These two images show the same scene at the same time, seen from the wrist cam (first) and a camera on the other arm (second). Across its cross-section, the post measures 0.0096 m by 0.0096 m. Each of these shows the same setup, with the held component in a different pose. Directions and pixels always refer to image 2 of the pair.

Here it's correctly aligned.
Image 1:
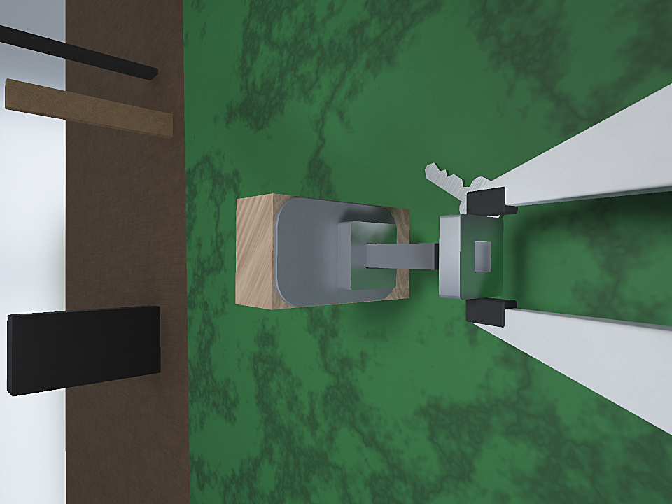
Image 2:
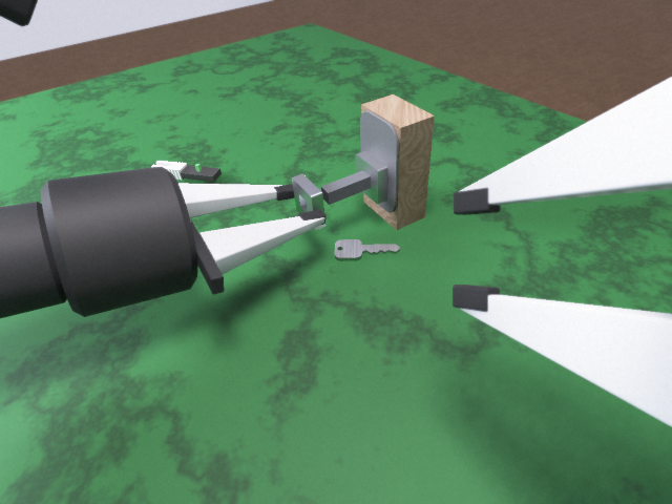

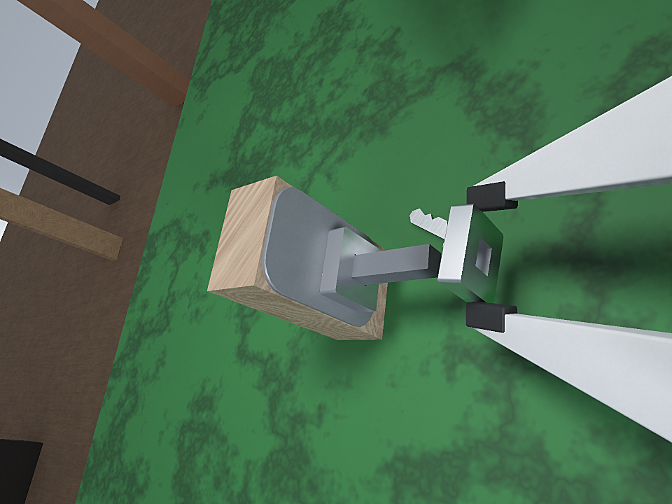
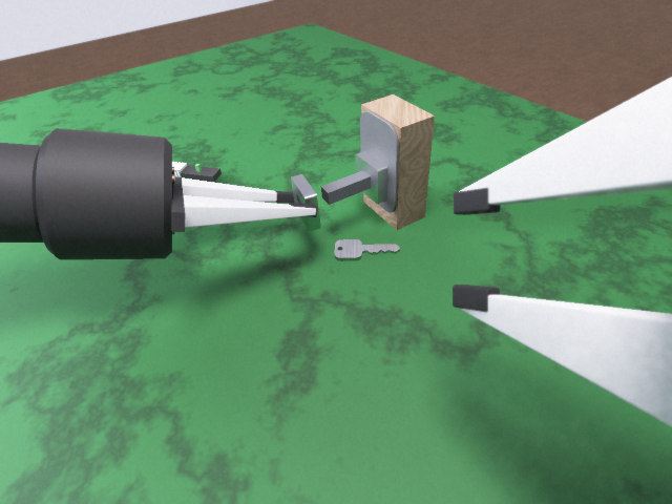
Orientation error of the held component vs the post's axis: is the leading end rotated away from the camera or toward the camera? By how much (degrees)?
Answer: Toward, 6.0 degrees
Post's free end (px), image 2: (325, 195)

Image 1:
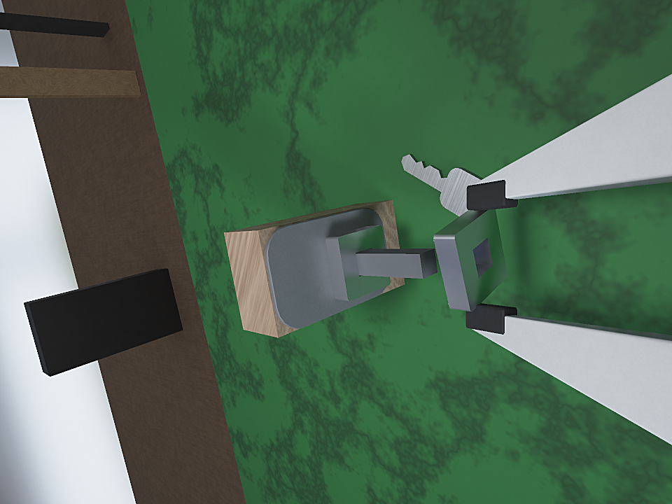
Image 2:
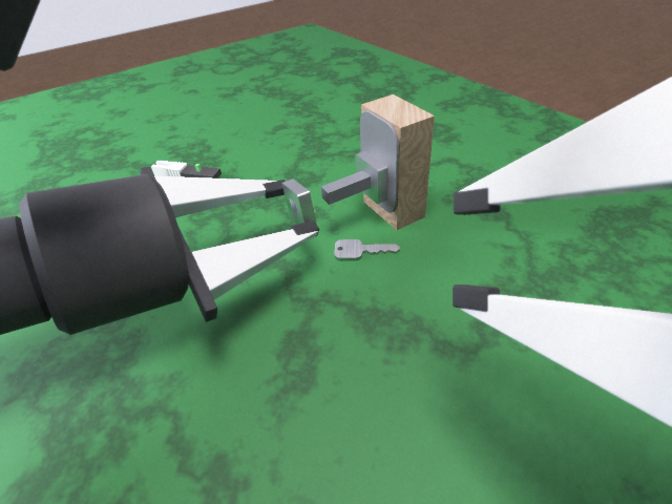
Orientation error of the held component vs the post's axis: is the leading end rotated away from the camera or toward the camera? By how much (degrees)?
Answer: Toward, 2.1 degrees
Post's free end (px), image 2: (325, 195)

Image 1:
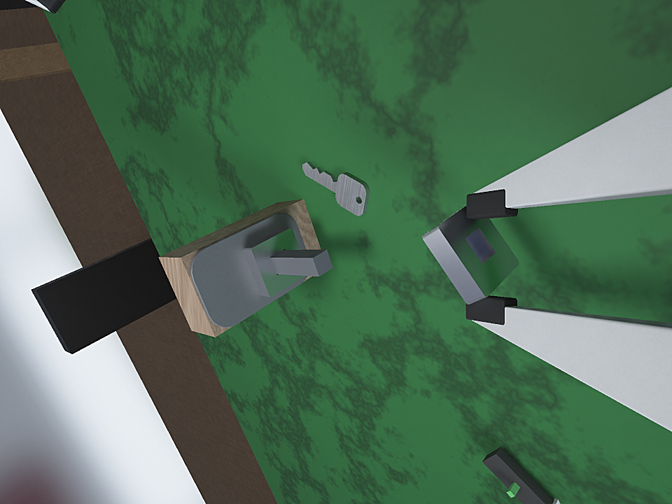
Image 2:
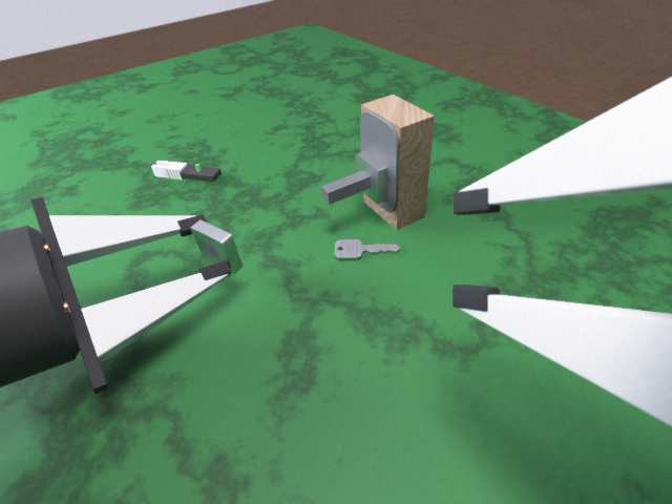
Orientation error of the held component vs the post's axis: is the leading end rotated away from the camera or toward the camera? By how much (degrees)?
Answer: Away, 17.6 degrees
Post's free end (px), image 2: (325, 195)
